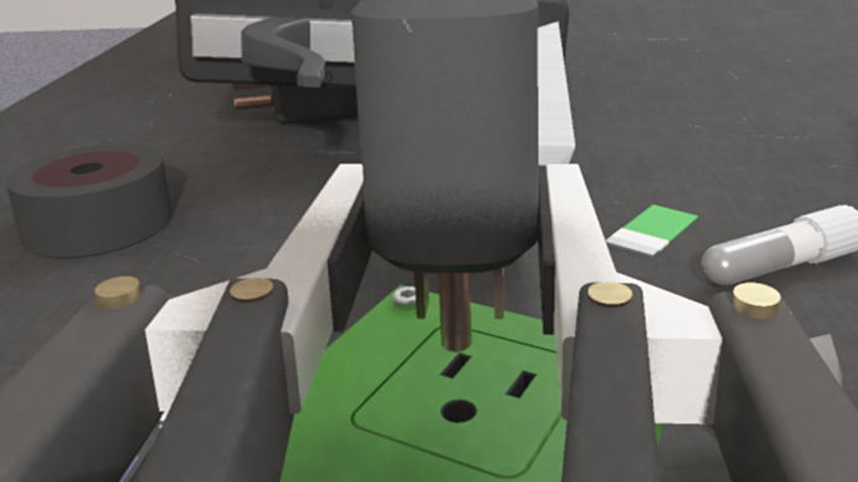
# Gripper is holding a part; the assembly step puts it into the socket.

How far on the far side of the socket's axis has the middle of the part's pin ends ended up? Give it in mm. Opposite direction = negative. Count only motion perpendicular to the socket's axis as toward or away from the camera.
-3.4
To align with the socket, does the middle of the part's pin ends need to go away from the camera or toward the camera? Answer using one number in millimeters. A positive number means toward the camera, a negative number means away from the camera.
-3.4
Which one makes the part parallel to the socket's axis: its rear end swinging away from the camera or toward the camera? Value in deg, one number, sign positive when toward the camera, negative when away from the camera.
3.1
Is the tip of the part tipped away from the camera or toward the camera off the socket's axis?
toward
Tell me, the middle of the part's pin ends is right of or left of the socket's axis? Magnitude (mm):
left, 2.3 mm
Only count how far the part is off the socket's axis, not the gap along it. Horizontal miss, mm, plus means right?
-2.3 mm
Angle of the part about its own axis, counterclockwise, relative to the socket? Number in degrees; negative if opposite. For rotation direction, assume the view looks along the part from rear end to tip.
24.2
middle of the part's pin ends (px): [459, 326]
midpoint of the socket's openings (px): [474, 390]
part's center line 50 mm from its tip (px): [447, 13]
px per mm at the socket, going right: 5.9
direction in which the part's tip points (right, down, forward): [0.03, 0.96, 0.29]
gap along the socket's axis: 14.9 mm
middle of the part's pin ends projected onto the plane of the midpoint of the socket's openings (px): [461, 404]
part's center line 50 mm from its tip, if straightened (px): [448, 16]
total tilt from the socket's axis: 3.1 degrees
